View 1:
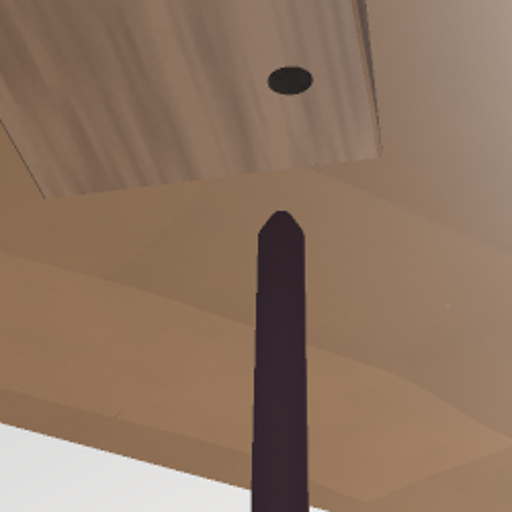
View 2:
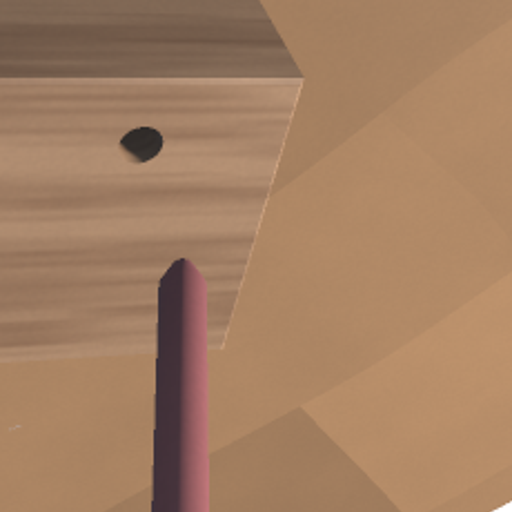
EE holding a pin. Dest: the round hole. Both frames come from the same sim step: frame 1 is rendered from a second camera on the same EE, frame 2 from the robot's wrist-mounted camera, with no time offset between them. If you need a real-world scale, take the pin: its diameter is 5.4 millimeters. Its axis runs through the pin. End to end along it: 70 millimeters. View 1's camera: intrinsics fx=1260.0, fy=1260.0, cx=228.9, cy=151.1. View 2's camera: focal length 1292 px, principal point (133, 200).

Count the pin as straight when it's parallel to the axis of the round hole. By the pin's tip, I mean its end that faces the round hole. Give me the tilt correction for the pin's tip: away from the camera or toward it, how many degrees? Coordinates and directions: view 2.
Toward the camera, 7°
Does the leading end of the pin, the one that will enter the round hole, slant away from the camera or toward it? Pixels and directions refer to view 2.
away
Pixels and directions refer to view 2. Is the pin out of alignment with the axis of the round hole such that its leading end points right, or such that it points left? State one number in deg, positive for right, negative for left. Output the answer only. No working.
14
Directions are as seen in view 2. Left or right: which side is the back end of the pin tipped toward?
Left
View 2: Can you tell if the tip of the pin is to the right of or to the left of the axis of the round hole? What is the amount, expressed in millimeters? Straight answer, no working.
0.6 mm left
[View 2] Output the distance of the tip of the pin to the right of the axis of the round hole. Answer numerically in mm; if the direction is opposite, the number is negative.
-0.6
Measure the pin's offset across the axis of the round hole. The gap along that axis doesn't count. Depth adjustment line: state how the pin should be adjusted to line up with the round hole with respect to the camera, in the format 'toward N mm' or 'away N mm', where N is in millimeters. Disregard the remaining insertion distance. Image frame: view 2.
toward 1.9 mm
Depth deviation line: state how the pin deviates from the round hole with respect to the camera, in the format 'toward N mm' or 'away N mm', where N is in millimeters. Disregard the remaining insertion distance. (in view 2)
away 1.9 mm
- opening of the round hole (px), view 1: (290, 80)
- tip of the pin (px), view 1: (281, 218)
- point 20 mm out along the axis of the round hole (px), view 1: (297, 213)
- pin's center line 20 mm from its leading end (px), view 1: (280, 345)
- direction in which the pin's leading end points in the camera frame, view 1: [0.04, -0.63, 0.78]
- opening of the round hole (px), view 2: (140, 145)
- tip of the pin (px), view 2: (182, 267)
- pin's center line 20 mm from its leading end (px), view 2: (181, 397)
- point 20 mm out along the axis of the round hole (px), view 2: (182, 253)
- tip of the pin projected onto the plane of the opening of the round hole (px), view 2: (140, 157)
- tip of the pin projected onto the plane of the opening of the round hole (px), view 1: (275, 84)
